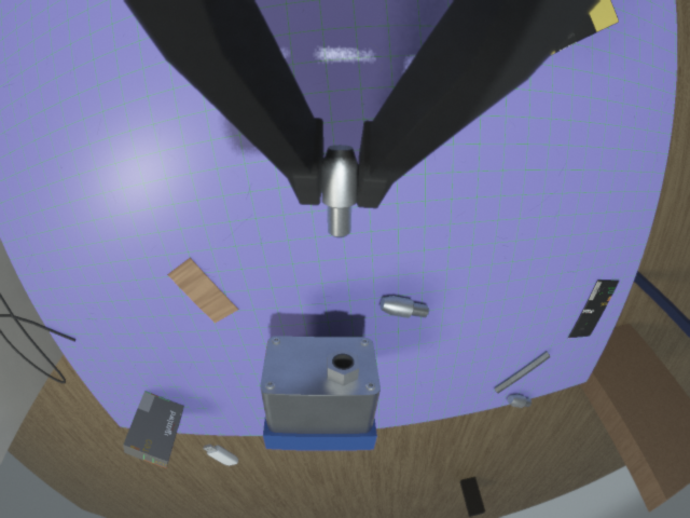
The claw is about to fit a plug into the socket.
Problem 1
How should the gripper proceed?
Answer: Tilt the plug's back end 2.3 deg to the right, pivoting on its tip. Shift the plug 5.6 mm to the right and 4.6 mm away from the viewer. Then push it straight in.
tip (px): (339, 234)
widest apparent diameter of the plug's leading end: 16 px
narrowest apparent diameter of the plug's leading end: 7 px
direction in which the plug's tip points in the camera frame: [-0.02, 0.85, 0.52]
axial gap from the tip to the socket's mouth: 76.5 mm
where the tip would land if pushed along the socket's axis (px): (332, 367)
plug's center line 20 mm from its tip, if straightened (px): (342, 185)
